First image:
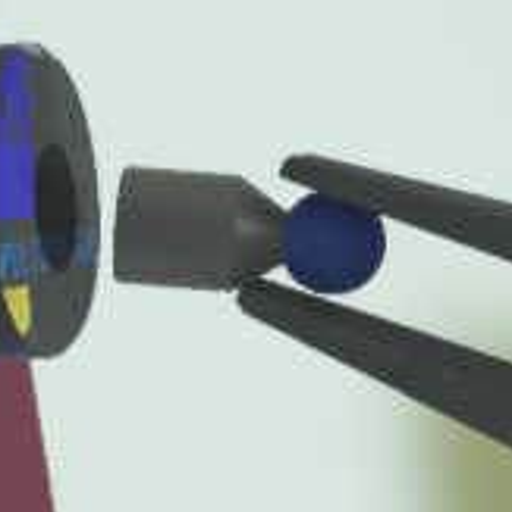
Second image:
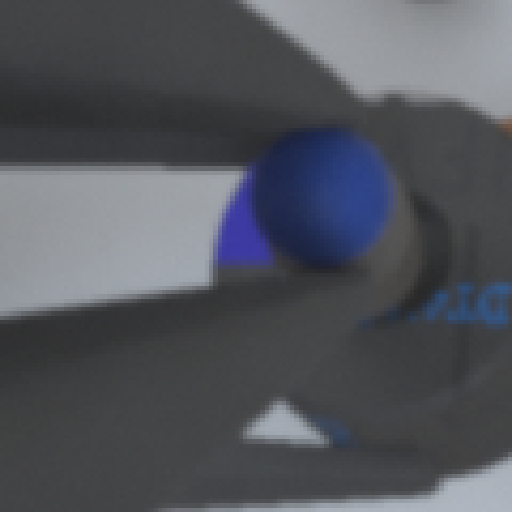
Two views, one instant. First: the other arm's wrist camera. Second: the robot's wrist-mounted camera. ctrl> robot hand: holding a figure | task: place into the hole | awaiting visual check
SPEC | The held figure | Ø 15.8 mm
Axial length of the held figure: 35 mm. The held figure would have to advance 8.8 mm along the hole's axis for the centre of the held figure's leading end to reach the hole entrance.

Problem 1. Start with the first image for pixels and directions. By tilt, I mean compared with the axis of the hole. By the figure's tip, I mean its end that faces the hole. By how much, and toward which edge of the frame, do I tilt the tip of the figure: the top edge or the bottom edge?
8° toward the bottom edge
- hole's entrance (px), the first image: (56, 207)
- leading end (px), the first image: (119, 224)
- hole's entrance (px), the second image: (380, 255)
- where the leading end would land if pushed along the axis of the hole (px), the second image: (375, 277)
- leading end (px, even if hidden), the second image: (354, 252)

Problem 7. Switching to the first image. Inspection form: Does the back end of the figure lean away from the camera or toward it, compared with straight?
The back end leans 11° away from the camera.

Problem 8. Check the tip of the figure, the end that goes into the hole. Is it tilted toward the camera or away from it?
Toward the camera
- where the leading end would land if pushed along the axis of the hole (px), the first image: (57, 227)
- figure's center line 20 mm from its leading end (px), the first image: (269, 236)
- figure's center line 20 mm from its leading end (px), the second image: (332, 213)

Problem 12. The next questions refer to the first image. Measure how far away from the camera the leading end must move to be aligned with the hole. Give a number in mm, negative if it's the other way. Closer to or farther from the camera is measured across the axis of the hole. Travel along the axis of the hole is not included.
0.3

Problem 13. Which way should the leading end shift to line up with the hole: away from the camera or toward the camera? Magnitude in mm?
away, 0.3 mm
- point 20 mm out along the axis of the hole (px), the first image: (201, 197)

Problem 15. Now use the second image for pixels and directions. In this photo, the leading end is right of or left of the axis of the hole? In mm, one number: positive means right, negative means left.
-0.5

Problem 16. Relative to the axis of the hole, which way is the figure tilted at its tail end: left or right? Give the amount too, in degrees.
right, 10°

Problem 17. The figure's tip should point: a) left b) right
b
